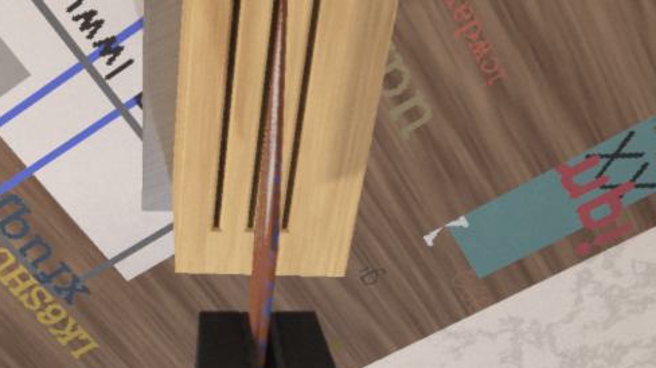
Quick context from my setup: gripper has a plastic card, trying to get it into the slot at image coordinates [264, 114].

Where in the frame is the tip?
(270, 108)
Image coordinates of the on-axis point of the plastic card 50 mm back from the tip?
(261, 261)
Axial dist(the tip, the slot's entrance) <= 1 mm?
No
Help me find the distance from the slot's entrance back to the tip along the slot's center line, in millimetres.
9.3 mm
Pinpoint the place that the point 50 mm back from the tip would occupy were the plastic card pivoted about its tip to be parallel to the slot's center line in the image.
(301, 257)
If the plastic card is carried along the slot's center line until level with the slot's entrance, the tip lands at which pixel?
(265, 87)
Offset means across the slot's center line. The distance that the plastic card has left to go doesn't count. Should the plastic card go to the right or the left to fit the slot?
It should go to the left.
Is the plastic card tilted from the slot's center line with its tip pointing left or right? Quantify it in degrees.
Right, 7 degrees
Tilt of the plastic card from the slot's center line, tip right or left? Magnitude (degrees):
Right, 7 degrees
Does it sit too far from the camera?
No.
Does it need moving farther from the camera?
Yes.
